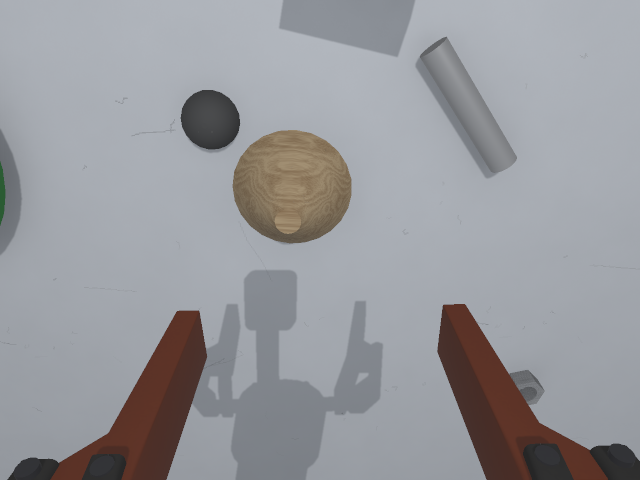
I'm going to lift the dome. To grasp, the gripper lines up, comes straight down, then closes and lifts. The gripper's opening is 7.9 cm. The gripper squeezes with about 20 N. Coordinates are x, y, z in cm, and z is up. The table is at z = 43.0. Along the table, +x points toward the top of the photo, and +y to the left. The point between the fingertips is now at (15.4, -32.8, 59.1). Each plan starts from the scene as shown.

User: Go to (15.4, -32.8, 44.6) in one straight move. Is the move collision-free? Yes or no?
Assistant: No

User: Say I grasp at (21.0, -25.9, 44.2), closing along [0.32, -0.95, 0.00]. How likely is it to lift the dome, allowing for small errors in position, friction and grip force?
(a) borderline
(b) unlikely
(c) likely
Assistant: b
